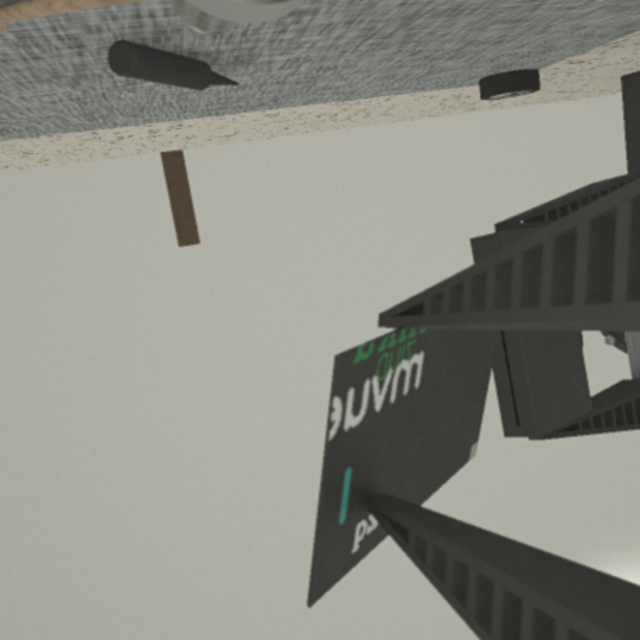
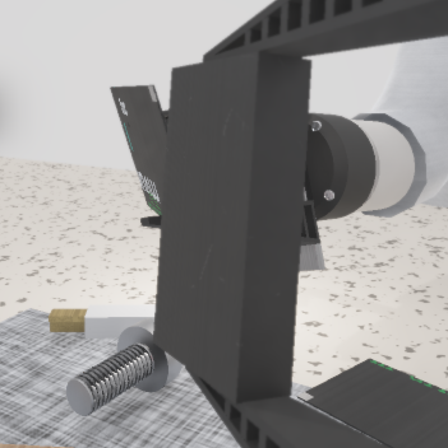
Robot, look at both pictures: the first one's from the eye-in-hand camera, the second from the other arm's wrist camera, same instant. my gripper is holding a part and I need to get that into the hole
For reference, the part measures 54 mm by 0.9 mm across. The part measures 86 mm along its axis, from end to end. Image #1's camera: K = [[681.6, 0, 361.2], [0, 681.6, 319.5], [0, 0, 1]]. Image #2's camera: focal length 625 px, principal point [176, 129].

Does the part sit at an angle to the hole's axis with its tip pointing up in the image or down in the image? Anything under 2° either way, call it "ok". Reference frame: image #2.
Down
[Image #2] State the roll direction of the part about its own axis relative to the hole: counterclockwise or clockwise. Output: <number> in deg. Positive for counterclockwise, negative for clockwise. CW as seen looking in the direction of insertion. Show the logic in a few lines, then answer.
Across its tip, its midline runs from [154, 89] to [204, 250]
Matched to the hole, that would run from [188, 86] to [172, 256]
So it's rolled about 23° clockwise
=> -23
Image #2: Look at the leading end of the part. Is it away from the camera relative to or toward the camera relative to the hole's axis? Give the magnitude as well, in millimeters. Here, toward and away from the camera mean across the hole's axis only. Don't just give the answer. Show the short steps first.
Tip at [180, 171], hole at [185, 192]
Gap along the axis ≈ 25.4 mm
Pushed straight in, it lands at [224, 177]
Its miss has a component of 35.9 px away from the camera
Scale that way ≈ 3.37 px/mm
Offset = 35.9 / 3.37 = 10.7 mm
=> Away, 10.7 mm
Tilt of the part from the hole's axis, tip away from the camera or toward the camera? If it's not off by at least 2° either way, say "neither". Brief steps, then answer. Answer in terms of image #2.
Tip at [180, 171]
50 mm back along its center line: [146, 155]
If it were straight, that would be at [118, 162]
The difference has a component of 24.8 px away from the camera
At about 2.48 px/mm, that's 24.8 / 2.48 = 10.0 mm
Its back end leans asin(10.0 / 50) = 12° that way, so its tip points toward the camera
=> Toward
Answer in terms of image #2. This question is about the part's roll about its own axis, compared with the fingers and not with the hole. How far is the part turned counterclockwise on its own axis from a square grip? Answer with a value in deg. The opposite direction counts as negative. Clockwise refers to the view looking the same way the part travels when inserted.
-13
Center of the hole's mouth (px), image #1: [503, 346]
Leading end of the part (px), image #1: [490, 372]
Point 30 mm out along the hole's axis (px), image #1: [448, 363]
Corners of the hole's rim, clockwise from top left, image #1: [488, 268], [491, 268], [519, 423], [515, 423]
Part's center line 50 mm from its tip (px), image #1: [410, 427]
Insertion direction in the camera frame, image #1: [0.70, -0.15, 0.70]
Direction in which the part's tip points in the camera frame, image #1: [0.53, -0.19, 0.83]
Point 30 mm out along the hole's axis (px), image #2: [138, 182]
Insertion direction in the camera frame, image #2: [0.45, 0.00, -0.89]
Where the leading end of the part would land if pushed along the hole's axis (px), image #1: [535, 356]
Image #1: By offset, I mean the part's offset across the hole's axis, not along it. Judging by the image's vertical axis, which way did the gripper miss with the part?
Down
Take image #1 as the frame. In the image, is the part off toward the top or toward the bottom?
Bottom
